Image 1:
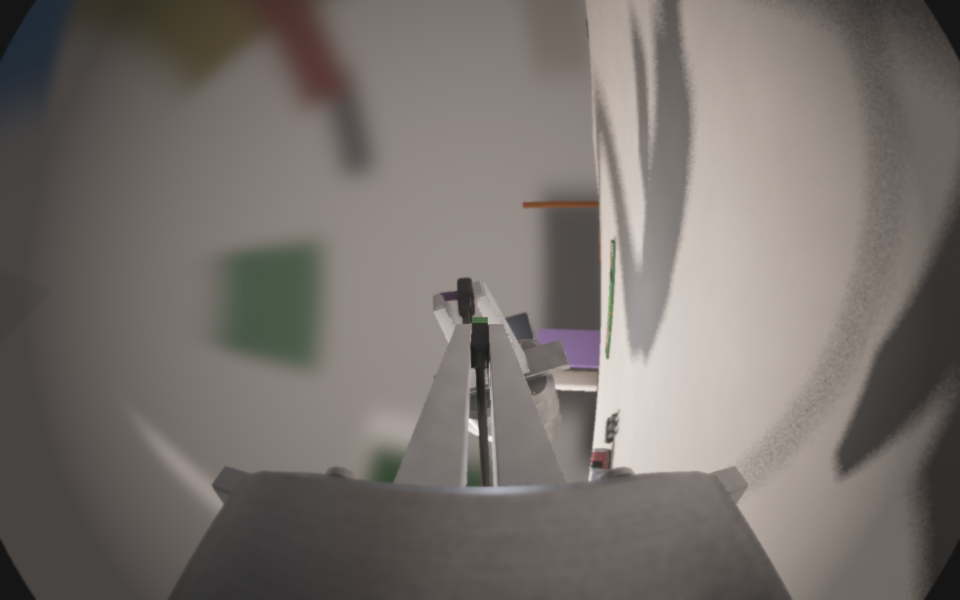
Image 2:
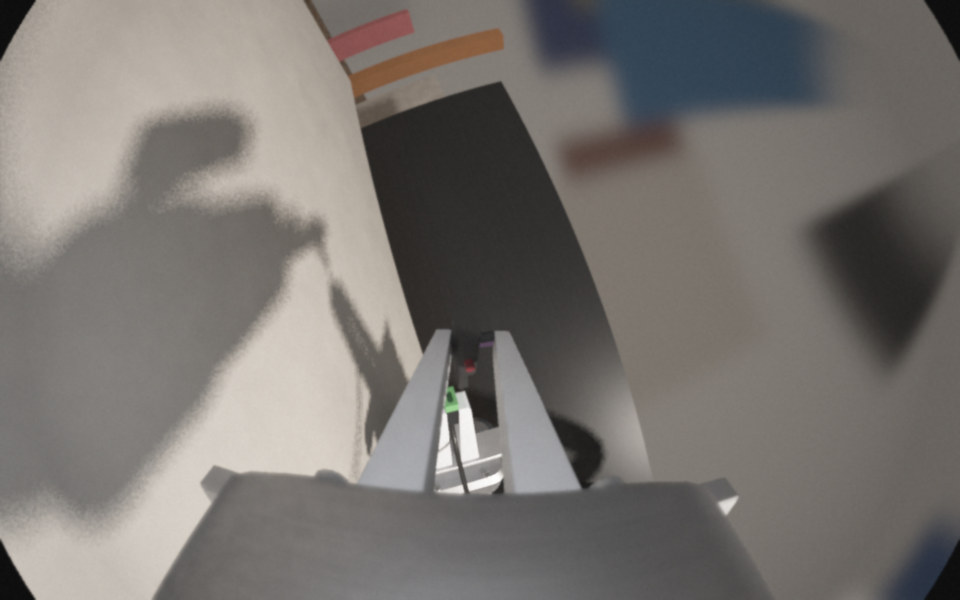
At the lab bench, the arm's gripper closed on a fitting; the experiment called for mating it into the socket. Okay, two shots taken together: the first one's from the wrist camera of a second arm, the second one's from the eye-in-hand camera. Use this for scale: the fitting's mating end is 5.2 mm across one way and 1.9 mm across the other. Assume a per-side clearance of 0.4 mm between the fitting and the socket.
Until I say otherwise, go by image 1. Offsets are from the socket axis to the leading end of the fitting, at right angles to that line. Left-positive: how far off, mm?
5 mm
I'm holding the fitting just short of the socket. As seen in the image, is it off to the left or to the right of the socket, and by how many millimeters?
To the left, 5 mm
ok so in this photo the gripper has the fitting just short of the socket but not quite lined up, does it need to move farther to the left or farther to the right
farther to the right
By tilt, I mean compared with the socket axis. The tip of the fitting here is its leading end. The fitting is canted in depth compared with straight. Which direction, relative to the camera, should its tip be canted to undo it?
Toward the camera
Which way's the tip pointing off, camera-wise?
Away from the camera.
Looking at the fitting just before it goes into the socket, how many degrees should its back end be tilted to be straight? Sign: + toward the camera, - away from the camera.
-2°
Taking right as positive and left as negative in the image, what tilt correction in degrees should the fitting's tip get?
-4°
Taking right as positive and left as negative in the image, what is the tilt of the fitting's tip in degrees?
4°
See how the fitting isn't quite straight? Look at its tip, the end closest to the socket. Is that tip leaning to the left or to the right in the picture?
Right
